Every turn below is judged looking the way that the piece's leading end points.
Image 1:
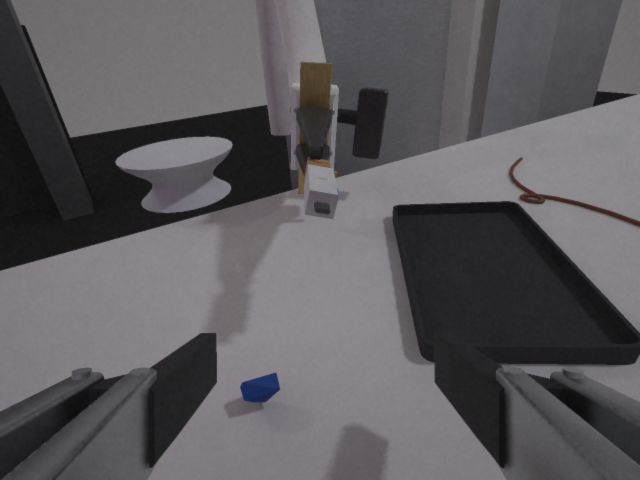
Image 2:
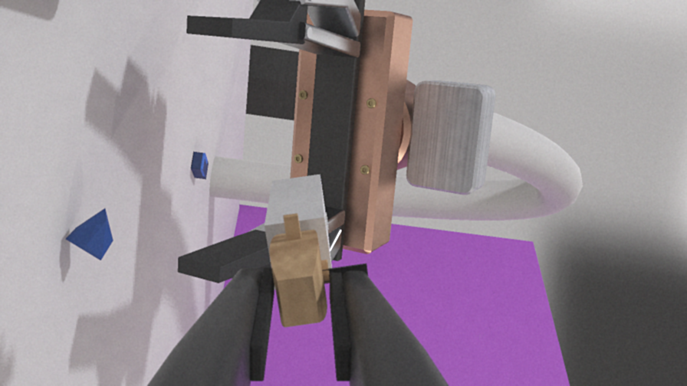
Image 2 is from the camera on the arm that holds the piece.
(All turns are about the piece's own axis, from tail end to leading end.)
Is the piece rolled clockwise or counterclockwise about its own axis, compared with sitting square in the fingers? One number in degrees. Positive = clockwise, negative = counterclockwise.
-9.0

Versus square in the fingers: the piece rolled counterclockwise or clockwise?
counterclockwise
